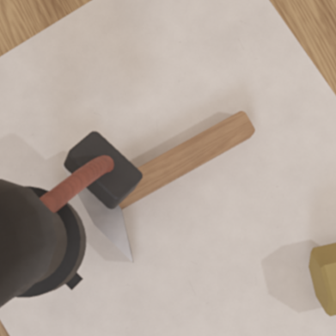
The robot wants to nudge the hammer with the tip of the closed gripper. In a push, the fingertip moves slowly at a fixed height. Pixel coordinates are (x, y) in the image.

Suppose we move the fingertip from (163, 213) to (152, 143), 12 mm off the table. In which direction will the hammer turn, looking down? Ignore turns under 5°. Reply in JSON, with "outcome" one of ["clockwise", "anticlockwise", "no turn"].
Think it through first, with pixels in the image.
In the image, it goes mostly up.
The center of mass is at (106, 197).
The push's line passes right of the center of mass.
Pushing up, right of the center of mass, turns it counterclockwise.
Answer: {"outcome": "anticlockwise"}
